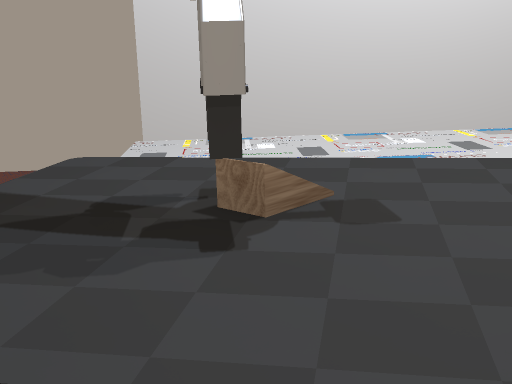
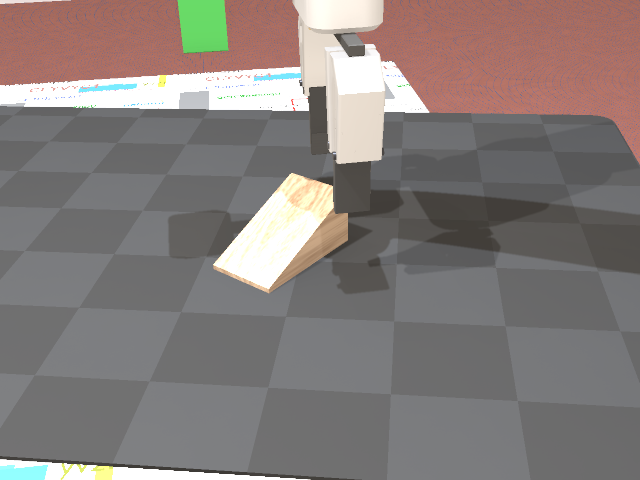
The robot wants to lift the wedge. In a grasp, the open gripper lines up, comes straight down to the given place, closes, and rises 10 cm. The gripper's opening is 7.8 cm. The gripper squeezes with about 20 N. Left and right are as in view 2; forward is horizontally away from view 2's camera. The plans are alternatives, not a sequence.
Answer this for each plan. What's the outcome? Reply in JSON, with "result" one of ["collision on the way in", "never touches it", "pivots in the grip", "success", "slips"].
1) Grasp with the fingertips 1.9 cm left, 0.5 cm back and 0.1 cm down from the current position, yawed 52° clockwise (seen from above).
{"result": "never touches it"}
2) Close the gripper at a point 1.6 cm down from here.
{"result": "slips"}
